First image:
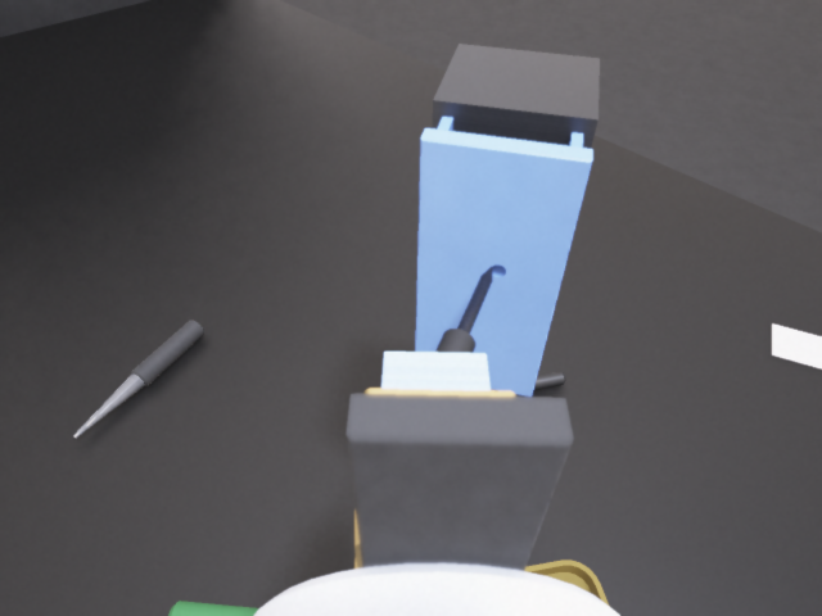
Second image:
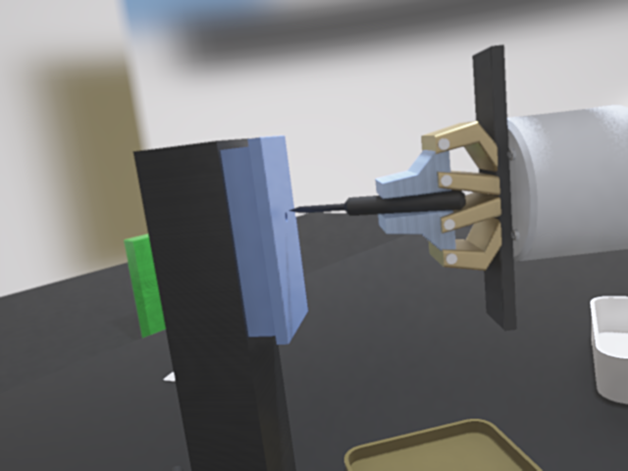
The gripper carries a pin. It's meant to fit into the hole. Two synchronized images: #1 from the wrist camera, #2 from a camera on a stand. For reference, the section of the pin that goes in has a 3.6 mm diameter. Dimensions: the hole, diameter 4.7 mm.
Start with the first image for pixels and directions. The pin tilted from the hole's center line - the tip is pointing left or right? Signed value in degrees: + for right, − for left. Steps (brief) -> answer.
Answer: Tip at (491, 267)
30 mm back along its center line: (459, 340)
If it were straight, that would be at (475, 343)
The difference has a component of 16.2 px left
At about 3.98 px/mm, that's 16.2 / 3.98 = 4.1 mm
Its rear end leans asin(4.1 / 30) = 8° that way, so its tip points right
So: 8
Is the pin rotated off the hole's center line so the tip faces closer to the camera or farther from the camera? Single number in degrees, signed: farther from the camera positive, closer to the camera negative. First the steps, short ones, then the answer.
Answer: If it were straight, the pin would be seen about 41° from end-on
It's seen about 42° from end-on
Its rear end leans 42 - 41 = 1° farther from the camera, so its tip points closer to the camera
So: -1
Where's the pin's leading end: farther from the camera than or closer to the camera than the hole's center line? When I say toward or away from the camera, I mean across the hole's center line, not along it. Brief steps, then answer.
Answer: The first image: tip at (491, 267), hole at (498, 271)
The second image: tip at (289, 210), hole at (286, 216)
Let g be the gap along the axis, d the offset away from the first image's camera, and s the offset to the right in the first image
s ≈ -2.1 mm
In the first image it looks -0.8 mm out along the axis: 0.65 g + 0.76 d + 0.01 s = -0.8
In the second image it looks 1.7 mm out along the axis: 0.96 g + 0.03 d + 0.27 s = 1.7
Solving: g = 2.5 mm, d = -3.1 mm
So: closer
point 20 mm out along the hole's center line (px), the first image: (488, 318)
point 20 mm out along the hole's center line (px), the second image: (326, 213)
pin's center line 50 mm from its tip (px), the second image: (391, 203)
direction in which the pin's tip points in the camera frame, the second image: [-0.94, 0.05, 0.35]
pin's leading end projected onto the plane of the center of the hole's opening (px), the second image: (284, 210)
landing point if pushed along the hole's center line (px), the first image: (492, 261)
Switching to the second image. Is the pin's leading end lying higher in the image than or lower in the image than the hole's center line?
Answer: higher
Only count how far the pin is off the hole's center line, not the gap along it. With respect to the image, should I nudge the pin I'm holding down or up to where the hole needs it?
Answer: down
